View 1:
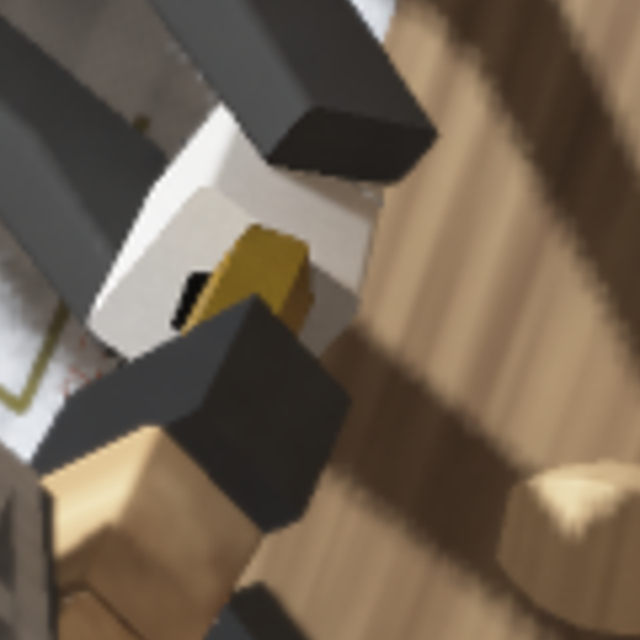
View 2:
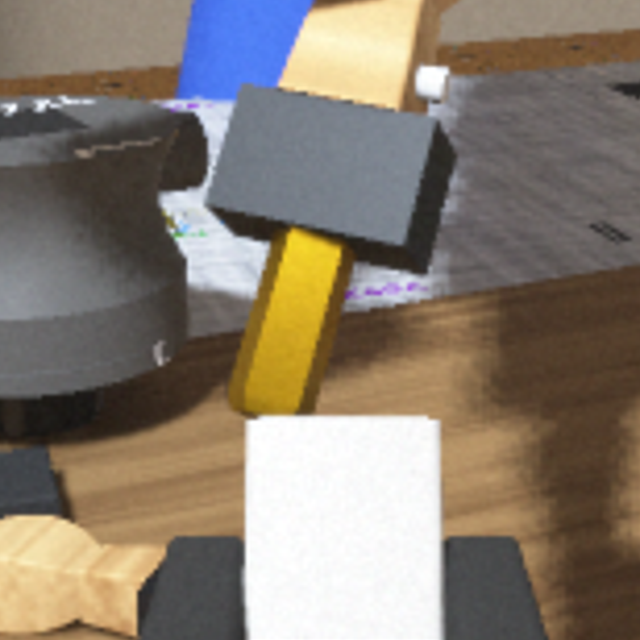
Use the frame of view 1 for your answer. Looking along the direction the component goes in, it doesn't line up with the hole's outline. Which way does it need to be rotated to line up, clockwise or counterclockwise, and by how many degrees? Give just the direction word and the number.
counterclockwise 13.9

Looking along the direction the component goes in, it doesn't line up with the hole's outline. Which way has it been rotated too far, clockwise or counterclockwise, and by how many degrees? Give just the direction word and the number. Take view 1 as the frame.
clockwise 13.9

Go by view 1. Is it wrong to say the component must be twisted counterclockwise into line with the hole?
No

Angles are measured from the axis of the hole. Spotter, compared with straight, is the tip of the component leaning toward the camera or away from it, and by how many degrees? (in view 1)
Toward the camera, 14.3°

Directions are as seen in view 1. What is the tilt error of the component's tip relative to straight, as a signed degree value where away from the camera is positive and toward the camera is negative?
-14.3°

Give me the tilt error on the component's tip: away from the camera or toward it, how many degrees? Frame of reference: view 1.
Toward the camera, 14.3°

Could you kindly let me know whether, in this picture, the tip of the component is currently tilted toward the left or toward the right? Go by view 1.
The tip is tilted toward the right.

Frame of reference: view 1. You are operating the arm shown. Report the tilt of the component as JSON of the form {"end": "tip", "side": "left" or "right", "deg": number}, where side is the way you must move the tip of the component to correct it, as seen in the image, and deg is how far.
{"end": "tip", "side": "left", "deg": 5.0}

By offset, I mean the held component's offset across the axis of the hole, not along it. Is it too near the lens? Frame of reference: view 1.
Yes

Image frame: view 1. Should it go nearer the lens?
No

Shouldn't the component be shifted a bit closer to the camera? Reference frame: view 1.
No

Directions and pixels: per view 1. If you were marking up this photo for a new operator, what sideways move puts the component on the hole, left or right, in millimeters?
Left, 2.1 mm

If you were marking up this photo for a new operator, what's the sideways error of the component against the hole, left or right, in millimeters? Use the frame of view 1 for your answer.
Right, 2.1 mm
